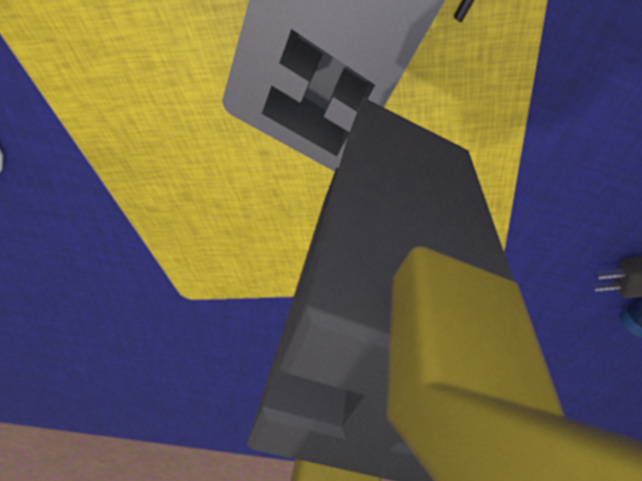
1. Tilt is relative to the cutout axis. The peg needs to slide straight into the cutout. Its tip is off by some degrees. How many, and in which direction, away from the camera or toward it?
5.6 degrees, away from the camera.
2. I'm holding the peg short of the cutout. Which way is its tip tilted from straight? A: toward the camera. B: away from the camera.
B
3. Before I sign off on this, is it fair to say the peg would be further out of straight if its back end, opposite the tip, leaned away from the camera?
No
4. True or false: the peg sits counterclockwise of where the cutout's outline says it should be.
True.
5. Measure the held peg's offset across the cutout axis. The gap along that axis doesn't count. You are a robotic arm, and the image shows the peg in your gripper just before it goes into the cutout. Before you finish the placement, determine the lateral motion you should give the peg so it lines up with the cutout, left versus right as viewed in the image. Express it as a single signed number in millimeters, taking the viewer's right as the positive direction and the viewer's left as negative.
-33 mm
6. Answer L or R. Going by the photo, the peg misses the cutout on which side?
R
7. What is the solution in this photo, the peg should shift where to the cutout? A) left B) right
A
